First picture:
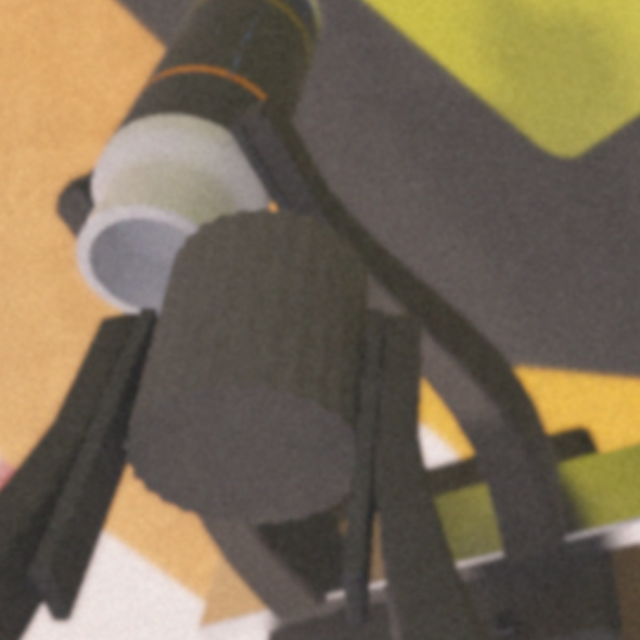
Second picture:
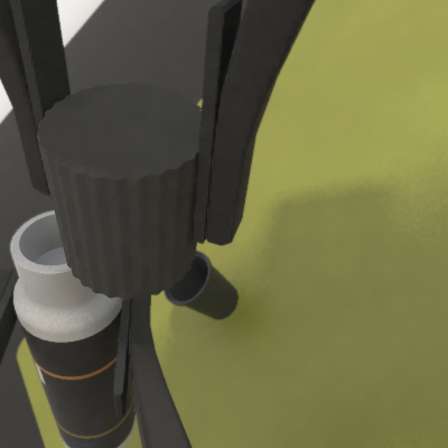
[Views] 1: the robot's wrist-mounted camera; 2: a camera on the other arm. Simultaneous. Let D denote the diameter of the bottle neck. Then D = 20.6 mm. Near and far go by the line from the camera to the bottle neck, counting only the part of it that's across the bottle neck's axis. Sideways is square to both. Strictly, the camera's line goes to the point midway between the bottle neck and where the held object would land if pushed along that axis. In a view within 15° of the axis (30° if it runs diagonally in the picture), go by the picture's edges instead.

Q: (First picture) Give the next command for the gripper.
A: Swing the held cap's back end 5° left and 3° towards the camera, pivoting on its leading end. Move the held cap 15.9 mm left and 7.5 mm away from the camera. Then push it straight on.
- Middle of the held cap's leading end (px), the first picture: (271, 282)
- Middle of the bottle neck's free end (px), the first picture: (150, 267)
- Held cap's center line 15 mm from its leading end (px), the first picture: (259, 369)
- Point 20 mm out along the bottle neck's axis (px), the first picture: (105, 371)
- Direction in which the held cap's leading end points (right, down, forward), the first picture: [-0.04, -0.64, 0.77]
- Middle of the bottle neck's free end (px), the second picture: (58, 237)
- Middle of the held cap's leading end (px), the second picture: (131, 244)
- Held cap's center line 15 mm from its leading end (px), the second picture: (128, 187)
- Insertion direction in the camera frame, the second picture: [0.00, 0.77, 0.64]
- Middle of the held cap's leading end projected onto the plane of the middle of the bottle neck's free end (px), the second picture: (132, 258)
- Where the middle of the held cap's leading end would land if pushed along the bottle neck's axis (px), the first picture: (276, 263)
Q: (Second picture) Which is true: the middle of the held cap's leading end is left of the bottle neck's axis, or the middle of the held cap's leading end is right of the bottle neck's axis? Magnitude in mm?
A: 14.5 mm right
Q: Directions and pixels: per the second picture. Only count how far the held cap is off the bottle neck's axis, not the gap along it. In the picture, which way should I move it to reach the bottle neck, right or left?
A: left
